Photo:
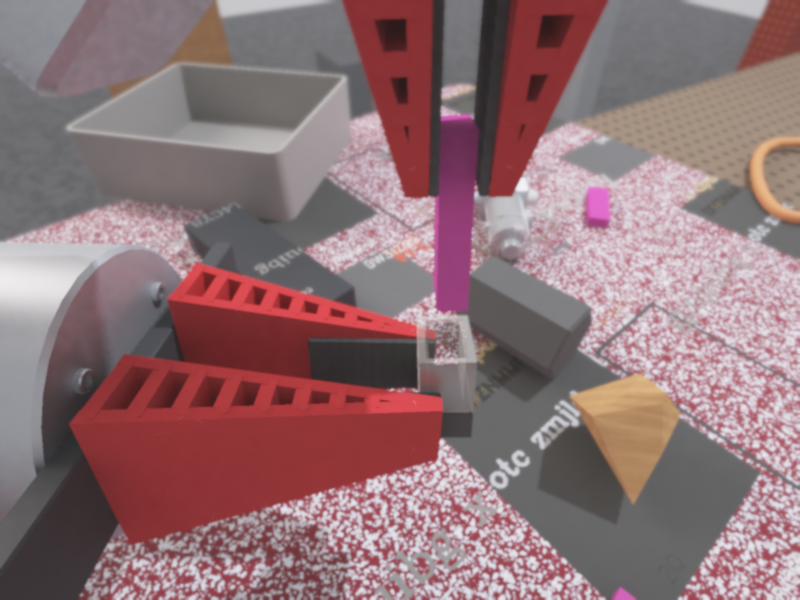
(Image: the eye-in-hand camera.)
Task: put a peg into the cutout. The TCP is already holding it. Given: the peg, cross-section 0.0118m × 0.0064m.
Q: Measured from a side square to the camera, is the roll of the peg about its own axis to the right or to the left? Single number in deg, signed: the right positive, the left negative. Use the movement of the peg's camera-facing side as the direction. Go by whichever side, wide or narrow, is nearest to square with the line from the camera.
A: 6

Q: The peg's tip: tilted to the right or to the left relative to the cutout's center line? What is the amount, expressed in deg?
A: 0°

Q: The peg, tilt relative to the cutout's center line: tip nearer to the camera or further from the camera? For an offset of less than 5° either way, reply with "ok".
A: ok

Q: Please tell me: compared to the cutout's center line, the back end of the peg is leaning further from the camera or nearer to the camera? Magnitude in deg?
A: 0°

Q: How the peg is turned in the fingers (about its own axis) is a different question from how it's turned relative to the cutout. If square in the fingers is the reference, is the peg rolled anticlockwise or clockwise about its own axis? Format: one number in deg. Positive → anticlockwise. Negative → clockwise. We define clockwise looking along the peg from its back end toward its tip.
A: 1

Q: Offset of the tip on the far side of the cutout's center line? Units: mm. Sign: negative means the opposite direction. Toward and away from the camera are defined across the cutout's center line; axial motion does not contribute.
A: 0.1
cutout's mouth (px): [445, 337]
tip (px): [449, 296]
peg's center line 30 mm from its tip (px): [454, 158]
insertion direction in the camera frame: [0.03, 0.84, 0.54]
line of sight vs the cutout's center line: 53°
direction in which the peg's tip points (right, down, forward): [0.02, 0.84, 0.54]
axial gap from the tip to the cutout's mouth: 11.2 mm
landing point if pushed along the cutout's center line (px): [448, 337]
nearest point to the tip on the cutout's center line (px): [446, 296]
